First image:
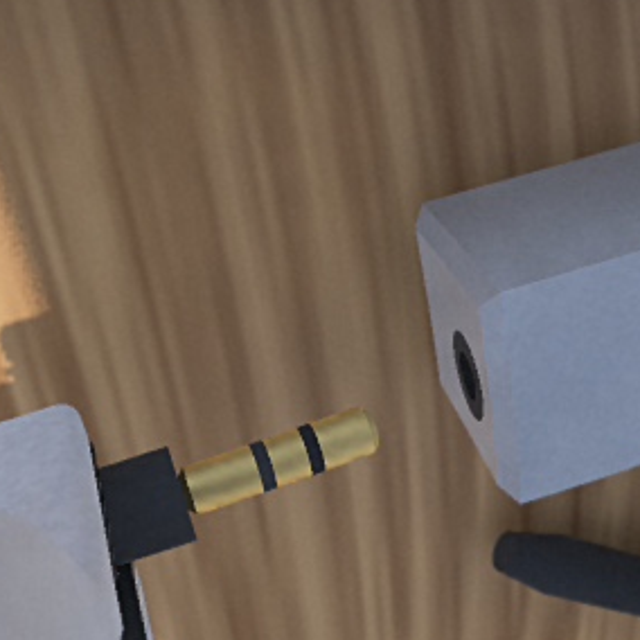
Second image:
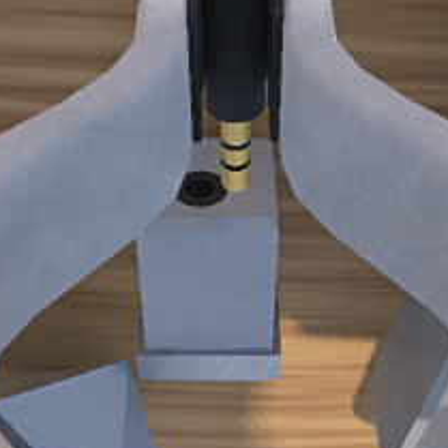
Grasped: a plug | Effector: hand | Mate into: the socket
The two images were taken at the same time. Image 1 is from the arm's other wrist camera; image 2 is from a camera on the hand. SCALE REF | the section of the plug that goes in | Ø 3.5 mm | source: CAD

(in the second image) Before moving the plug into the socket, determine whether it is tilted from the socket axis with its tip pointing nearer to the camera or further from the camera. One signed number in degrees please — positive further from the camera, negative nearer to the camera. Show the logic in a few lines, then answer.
If it were straight, the plug would be seen about 49° from end-on
It's seen about 41° from end-on
Its rear end leans 49 - 41 = 8° nearer to the camera, so its tip points further from the camera
Final answer: 8
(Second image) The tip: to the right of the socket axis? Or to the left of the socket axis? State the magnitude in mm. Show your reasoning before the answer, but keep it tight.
Tip at (235, 183), socket at (200, 188)
Gap along the axis ≈ 10.0 mm
Pushed straight in, it lands at (235, 240)
Its miss has a component of 34.3 px to the right
Scale that way ≈ 7.49 px/mm
Offset = 34.3 / 7.49 = 4.6 mm
Final answer: 4.6 mm right
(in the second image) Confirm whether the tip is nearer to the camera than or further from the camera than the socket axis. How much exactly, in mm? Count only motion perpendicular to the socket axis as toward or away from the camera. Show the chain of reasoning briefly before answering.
The second image: tip at (235, 183), socket at (200, 188)
The first image: tip at (372, 427), socket at (468, 375)
Let g be the gap along the axis, d the offset away from the second image's camera, and s the offset to the right in the second image
s ≈ 4.6 mm
In the second image it looks 0.5 mm out along the axis: 0.75 g + 0.66 d - 0.02 s = 0.5
In the first image it looks 7.4 mm out along the axis: 0.98 g + 0.18 d - 0.11 s = 7.4
Solving: g = 10.0 mm, d = -10.5 mm
Final answer: 10.5 mm nearer
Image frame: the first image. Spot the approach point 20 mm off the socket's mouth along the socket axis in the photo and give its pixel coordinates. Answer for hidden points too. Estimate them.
(234, 439)
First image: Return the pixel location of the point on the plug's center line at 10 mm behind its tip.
(237, 474)
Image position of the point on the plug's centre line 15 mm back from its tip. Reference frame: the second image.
(235, 95)
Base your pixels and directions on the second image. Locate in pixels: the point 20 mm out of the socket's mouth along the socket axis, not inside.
(197, 69)
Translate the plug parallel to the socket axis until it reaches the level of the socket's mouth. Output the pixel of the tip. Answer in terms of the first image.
(505, 388)
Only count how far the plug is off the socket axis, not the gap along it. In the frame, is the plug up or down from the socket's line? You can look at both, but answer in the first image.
It's down from the line in the frame.
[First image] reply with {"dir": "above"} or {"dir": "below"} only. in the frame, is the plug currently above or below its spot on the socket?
{"dir": "below"}
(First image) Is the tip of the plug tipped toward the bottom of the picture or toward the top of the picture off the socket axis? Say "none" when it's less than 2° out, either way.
up
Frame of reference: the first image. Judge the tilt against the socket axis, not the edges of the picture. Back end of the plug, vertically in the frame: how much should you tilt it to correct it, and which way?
5°, up
